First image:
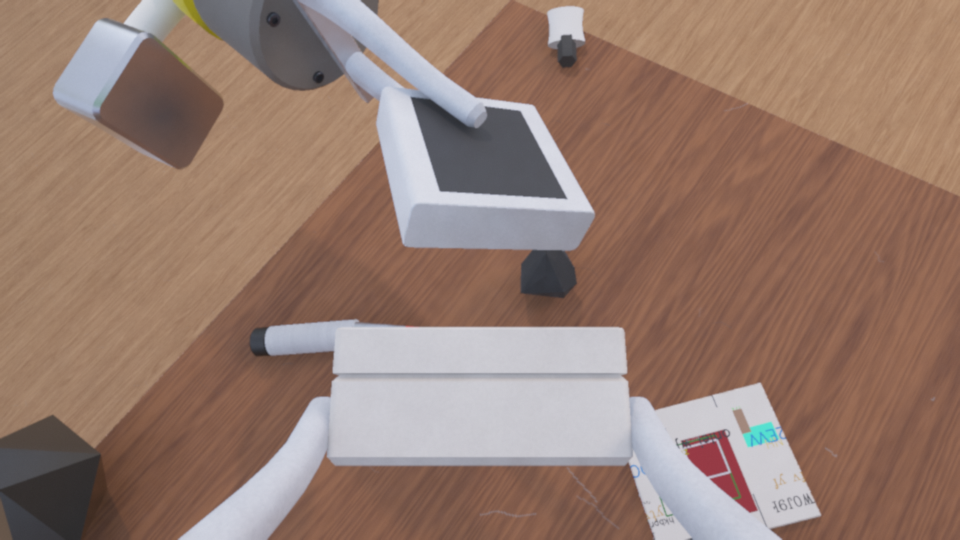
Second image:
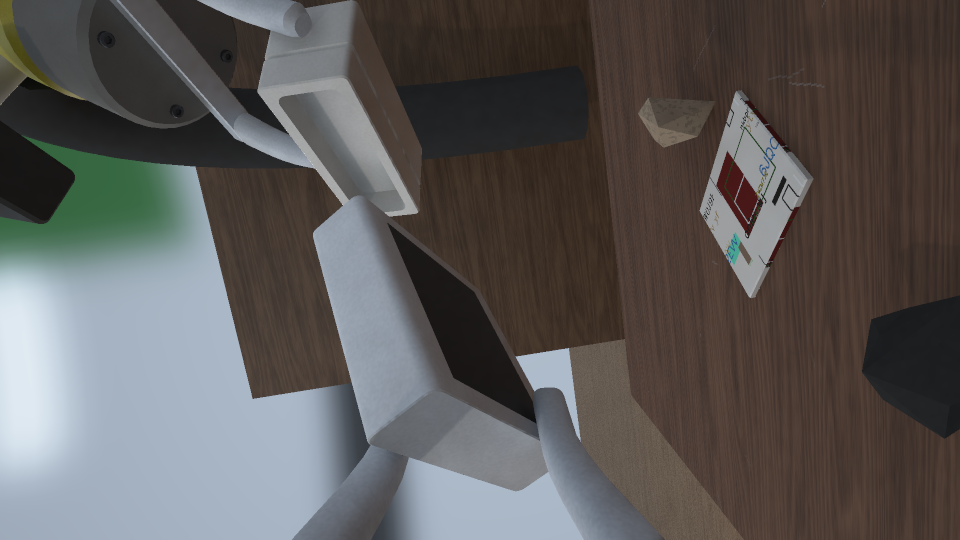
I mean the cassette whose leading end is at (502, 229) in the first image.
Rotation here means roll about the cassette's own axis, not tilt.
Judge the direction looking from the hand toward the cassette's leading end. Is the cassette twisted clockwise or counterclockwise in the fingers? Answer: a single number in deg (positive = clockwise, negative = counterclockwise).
-34
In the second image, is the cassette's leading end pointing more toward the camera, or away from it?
Away
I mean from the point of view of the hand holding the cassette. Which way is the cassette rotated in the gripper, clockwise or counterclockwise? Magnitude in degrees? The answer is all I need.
Counterclockwise, 34°
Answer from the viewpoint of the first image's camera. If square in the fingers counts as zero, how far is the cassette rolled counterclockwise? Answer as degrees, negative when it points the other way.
-34
